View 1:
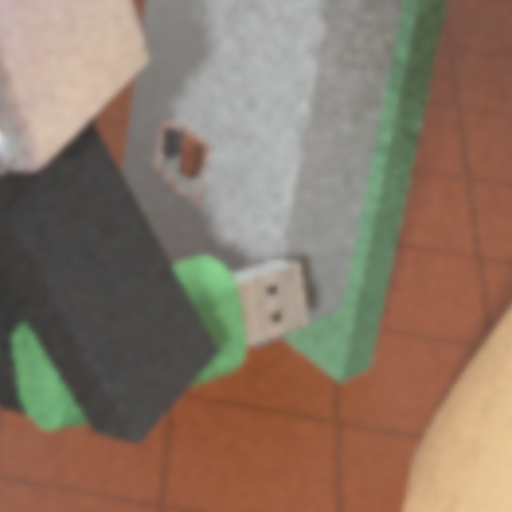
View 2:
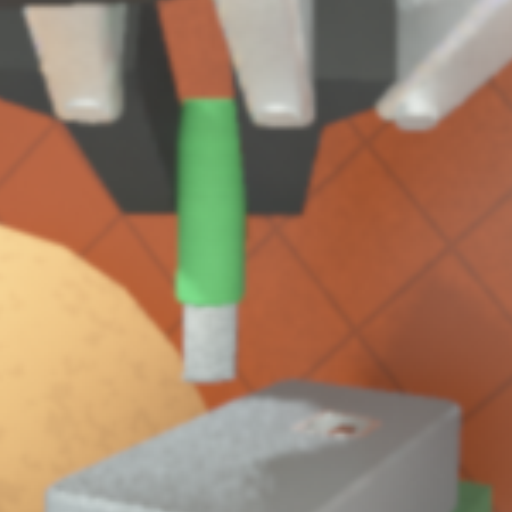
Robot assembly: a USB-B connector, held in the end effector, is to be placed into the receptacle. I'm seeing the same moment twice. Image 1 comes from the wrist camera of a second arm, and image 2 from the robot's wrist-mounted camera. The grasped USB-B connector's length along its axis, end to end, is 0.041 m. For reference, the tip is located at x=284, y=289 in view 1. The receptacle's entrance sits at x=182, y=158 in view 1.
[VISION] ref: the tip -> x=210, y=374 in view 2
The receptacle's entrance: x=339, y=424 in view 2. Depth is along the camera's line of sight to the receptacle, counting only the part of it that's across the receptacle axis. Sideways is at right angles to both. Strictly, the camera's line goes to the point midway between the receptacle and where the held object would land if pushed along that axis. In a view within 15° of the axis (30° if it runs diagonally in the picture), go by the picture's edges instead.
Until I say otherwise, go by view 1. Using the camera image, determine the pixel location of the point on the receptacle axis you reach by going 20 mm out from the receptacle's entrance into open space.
x=71, y=200

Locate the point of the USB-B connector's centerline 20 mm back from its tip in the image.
x=171, y=329

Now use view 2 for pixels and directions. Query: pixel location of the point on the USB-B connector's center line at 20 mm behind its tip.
x=212, y=243

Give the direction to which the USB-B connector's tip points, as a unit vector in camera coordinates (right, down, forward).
[-0.03, 0.99, 0.10]

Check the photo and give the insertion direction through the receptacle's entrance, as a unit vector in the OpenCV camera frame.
[-0.04, 1.00, 0.03]

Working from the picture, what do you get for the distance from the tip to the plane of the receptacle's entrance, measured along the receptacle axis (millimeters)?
3.0

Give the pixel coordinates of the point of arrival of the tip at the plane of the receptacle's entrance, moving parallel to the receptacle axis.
x=210, y=394

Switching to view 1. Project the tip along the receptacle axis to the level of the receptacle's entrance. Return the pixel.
x=301, y=282

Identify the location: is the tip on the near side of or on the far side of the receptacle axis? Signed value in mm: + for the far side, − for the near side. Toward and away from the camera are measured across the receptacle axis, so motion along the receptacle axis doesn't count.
-12.7

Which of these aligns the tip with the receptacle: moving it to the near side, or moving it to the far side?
Far side

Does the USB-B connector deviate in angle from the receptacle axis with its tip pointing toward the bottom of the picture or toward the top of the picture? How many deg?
3° down

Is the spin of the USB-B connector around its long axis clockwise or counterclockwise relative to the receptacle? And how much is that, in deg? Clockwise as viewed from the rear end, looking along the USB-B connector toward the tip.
27° counterclockwise

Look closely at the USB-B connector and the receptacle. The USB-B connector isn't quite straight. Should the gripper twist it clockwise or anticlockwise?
clockwise

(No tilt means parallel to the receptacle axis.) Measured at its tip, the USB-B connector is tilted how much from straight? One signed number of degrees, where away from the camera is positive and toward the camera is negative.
+2°

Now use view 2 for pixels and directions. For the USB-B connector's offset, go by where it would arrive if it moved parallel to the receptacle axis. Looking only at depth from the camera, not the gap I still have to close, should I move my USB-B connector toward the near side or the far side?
Toward the near side.

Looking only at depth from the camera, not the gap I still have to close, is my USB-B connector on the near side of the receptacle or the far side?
It's on the far side.
